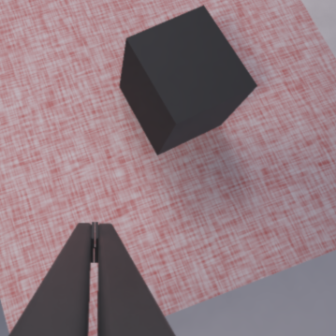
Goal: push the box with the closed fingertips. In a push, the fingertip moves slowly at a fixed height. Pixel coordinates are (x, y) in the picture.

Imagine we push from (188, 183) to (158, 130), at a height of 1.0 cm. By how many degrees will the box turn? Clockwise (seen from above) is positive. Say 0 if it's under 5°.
17
